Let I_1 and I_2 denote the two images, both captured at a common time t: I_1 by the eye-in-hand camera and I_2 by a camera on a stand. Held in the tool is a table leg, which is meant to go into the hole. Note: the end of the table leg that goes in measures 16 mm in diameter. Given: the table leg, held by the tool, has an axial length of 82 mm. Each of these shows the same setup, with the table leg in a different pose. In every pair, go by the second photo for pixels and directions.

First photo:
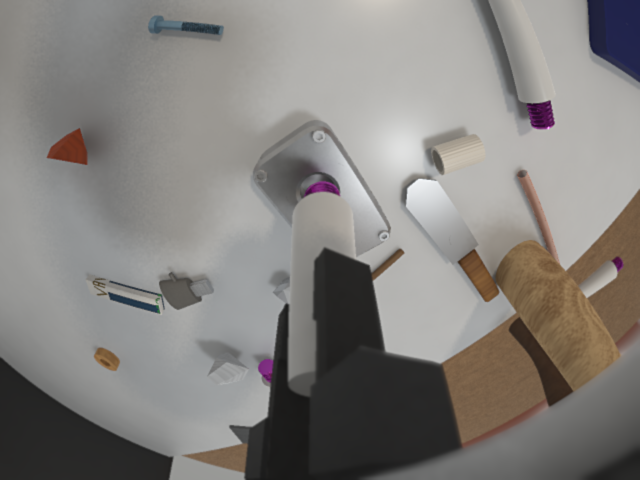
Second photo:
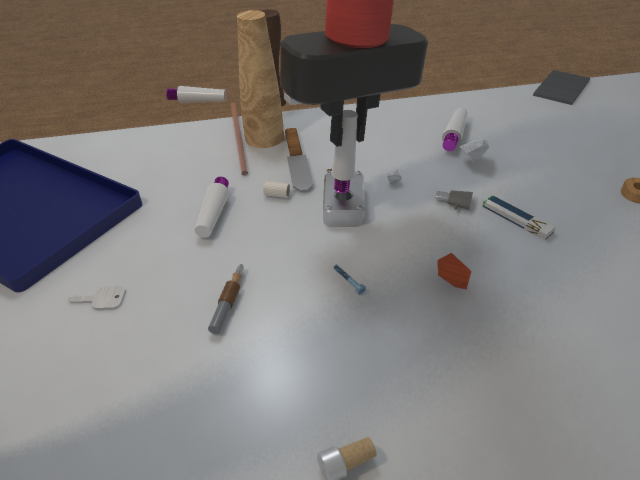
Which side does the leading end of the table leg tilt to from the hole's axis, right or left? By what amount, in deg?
left, 4 deg

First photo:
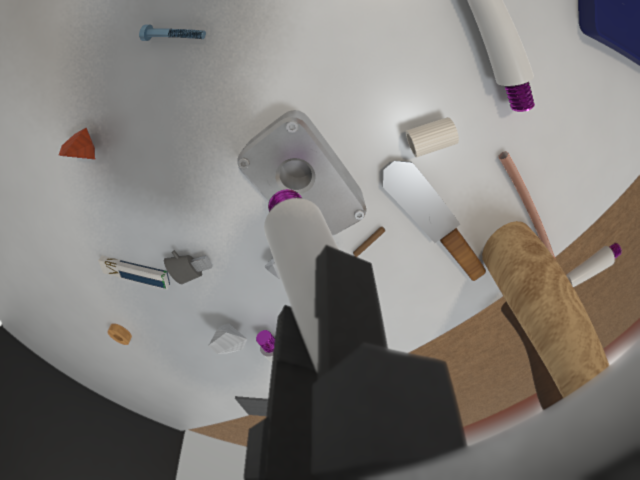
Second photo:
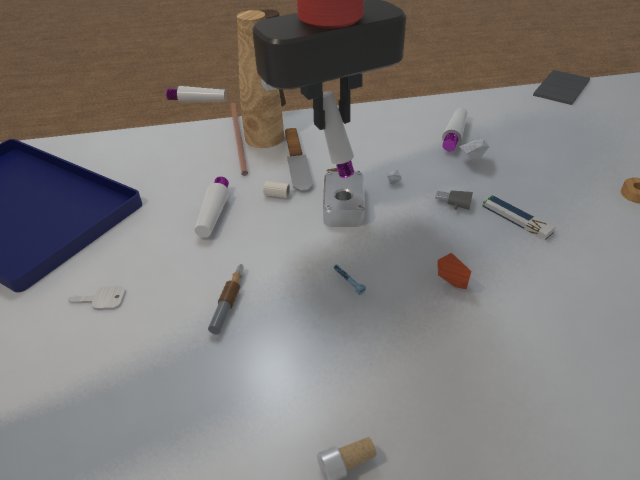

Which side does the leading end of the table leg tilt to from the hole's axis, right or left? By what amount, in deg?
right, 15 deg

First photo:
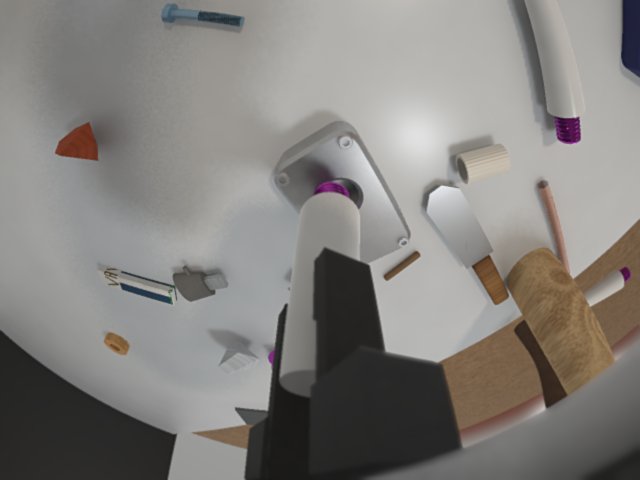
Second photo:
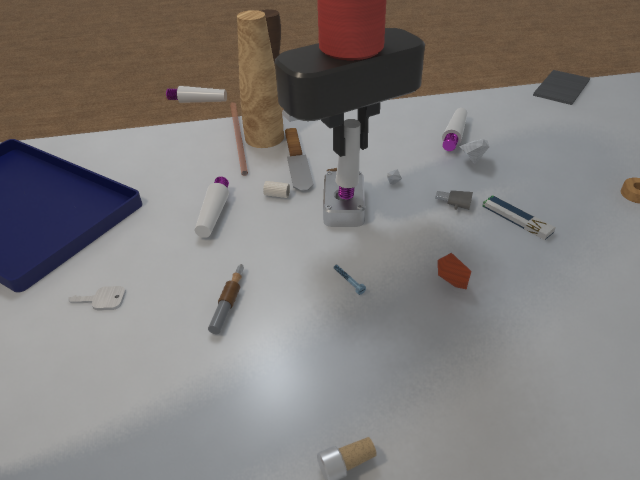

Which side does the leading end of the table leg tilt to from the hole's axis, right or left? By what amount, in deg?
left, 3 deg

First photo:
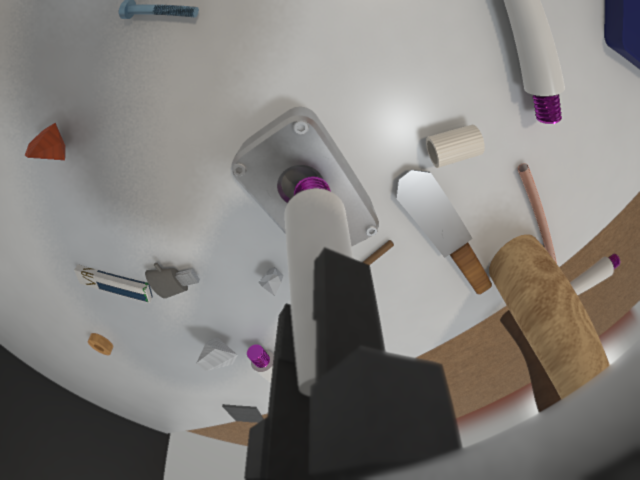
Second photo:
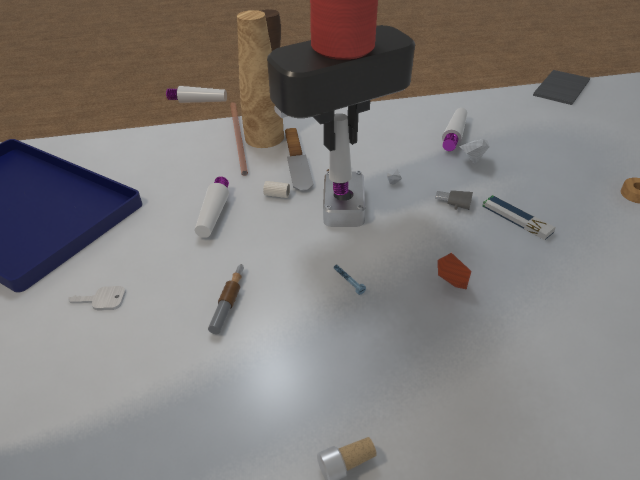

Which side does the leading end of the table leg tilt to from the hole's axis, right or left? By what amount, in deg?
right, 1 deg

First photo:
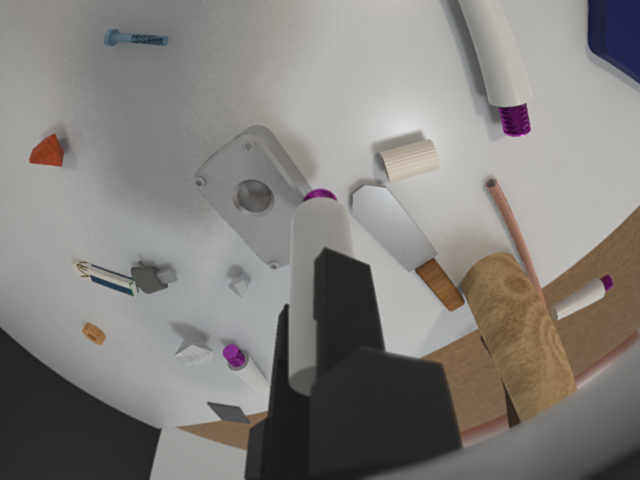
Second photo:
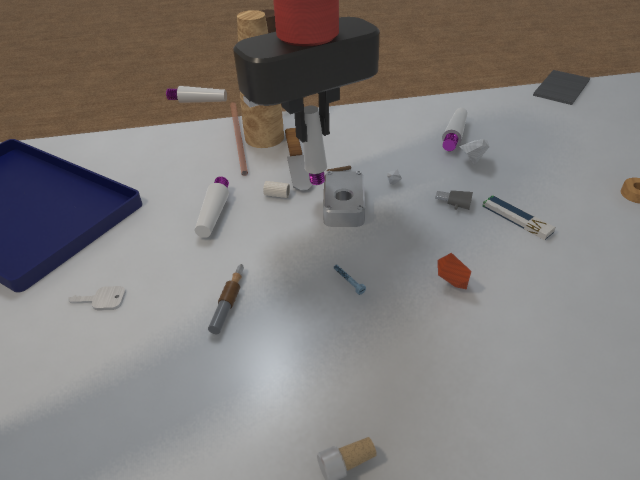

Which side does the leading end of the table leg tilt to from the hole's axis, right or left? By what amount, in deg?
right, 3 deg
